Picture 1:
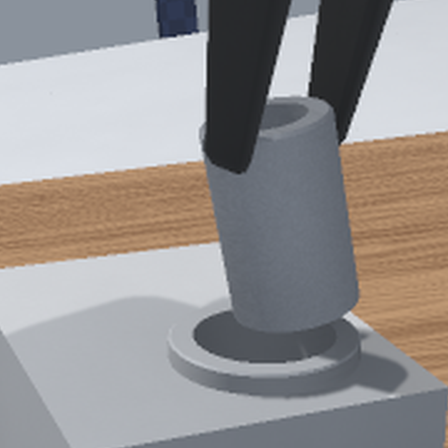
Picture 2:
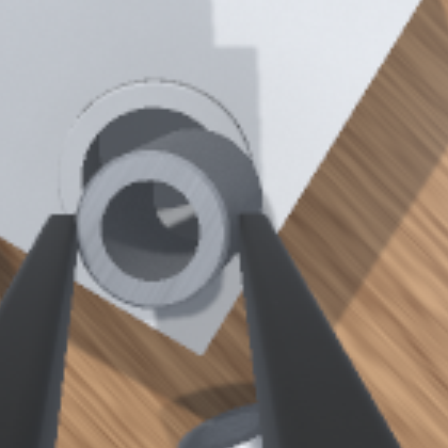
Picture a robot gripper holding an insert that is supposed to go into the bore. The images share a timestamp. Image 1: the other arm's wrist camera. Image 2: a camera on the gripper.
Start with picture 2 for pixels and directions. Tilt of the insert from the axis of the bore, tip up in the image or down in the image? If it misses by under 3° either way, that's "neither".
down
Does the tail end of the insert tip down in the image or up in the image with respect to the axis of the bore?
up
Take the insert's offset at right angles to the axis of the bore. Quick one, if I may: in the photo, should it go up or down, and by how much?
Up, 1.5 mm
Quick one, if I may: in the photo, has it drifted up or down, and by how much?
Down, 1.5 mm
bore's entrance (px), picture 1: (264, 333)
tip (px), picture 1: (296, 302)
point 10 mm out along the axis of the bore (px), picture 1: (265, 275)
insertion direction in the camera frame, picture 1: [-0.02, 0.93, 0.37]
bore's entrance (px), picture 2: (154, 180)
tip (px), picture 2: (195, 196)
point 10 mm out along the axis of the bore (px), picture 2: (150, 195)
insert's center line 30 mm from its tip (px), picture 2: (152, 228)
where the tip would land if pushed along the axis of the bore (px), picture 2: (195, 190)
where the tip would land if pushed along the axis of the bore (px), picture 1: (295, 324)
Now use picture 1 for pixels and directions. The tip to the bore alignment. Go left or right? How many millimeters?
left, 5.0 mm
